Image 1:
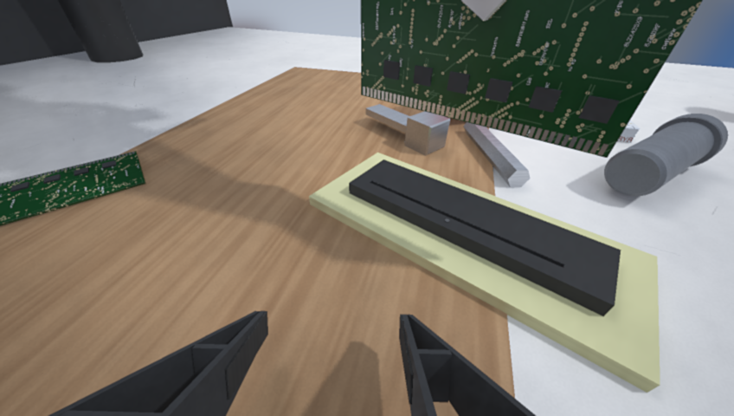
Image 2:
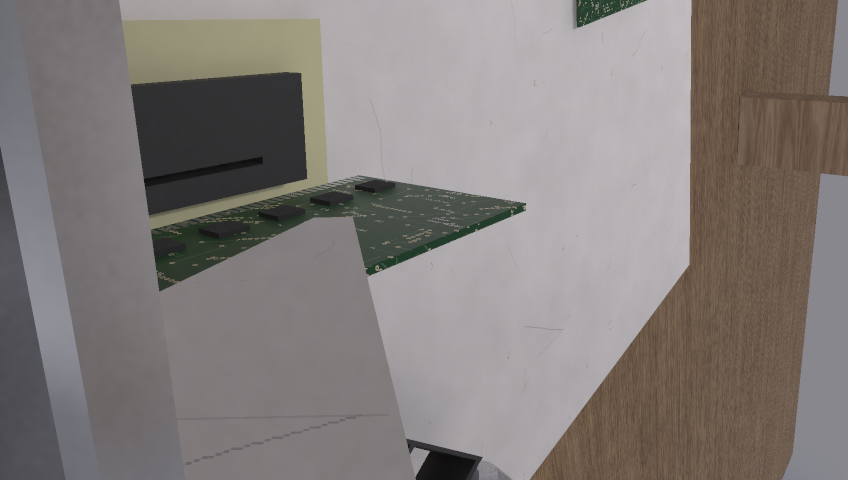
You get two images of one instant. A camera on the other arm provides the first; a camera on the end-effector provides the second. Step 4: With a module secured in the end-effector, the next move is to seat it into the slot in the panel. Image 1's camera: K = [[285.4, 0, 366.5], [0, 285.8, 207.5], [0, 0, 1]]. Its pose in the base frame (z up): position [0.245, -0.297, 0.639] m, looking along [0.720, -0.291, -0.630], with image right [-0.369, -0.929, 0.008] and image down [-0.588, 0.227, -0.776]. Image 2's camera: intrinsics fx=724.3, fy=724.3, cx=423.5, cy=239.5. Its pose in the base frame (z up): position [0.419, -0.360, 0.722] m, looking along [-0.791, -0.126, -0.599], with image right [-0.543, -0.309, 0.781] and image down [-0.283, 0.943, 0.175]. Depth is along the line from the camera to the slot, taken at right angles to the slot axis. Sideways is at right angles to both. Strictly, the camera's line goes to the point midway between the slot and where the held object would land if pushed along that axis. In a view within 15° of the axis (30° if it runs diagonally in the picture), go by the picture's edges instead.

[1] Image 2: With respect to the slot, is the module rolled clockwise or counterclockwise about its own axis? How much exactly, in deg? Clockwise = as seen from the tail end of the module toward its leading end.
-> counterclockwise, 1°

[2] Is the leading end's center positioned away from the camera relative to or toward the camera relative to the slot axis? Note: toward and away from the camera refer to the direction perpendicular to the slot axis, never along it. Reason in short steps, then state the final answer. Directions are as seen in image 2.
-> Image 2: leading end at (197, 220), slot at (110, 189)
Image 1: leading end at (460, 119), slot at (450, 216)
Let g be the gap along the axis, d the offset away from image 2's camera, and s the offset downward in image 2
s ≈ 1.8 mm
In image 2 it looks 17.1 mm out along the axis: 0.49 g + 0.87 d - 0.01 s = 17.1
In image 1 it looks 36.3 mm out along the axis: 0.78 g - 0.41 d - 0.47 s = 36.3
Solving: g = 44.7 mm, d = -5.5 mm
Answer: toward

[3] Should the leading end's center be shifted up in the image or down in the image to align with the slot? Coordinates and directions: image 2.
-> up
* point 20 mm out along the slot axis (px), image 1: (460, 180)
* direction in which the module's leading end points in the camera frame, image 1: [-0.01, 0.78, 0.63]
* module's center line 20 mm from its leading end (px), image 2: (261, 238)
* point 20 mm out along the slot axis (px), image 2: (156, 201)
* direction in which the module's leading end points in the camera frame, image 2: [-0.78, -0.18, 0.60]
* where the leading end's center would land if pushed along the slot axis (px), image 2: (86, 191)
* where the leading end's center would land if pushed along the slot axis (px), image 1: (440, 210)
